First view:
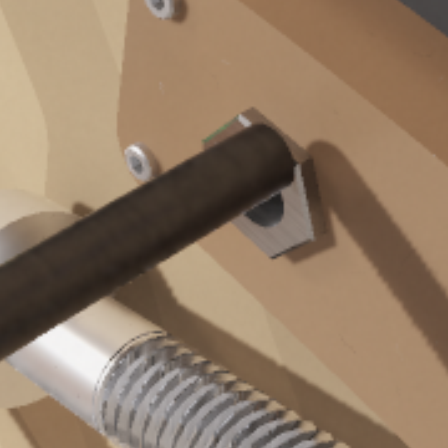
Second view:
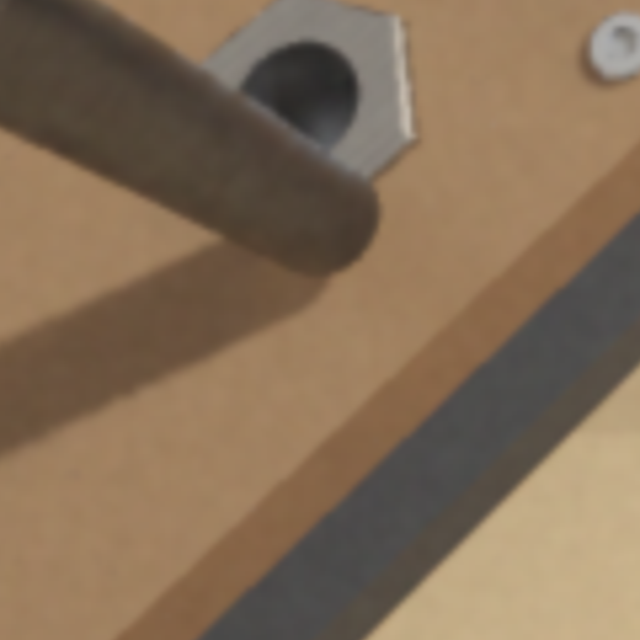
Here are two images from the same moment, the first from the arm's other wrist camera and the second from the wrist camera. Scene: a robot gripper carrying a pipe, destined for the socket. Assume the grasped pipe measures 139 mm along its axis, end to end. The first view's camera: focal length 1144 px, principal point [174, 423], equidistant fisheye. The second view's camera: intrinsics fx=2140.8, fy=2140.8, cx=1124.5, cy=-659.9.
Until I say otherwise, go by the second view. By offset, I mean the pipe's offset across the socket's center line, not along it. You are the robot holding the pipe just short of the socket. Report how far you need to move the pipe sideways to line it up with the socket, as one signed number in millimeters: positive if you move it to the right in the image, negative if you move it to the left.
-4.3 mm

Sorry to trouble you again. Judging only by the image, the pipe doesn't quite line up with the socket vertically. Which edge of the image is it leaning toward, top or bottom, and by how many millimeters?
Bottom, 7.8 mm

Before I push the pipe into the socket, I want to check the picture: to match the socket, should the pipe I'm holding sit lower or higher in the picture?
higher
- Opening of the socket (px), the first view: [254, 190]
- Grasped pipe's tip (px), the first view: [268, 156]
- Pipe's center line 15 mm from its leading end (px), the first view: [144, 227]
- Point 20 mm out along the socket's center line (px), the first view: [97, 283]
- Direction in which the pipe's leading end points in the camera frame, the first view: [0.75, -0.52, 0.41]
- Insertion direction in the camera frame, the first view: [0.75, -0.52, 0.41]
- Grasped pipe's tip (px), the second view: [327, 221]
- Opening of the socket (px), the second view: [296, 103]
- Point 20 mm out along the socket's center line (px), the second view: [191, 30]
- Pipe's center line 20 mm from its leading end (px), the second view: [221, 160]
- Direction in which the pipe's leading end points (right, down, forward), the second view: [-0.02, 0.52, 0.85]
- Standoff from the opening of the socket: 2.4 mm
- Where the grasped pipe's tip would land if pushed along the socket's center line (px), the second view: [338, 227]
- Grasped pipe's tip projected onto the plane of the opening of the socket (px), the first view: [287, 146]
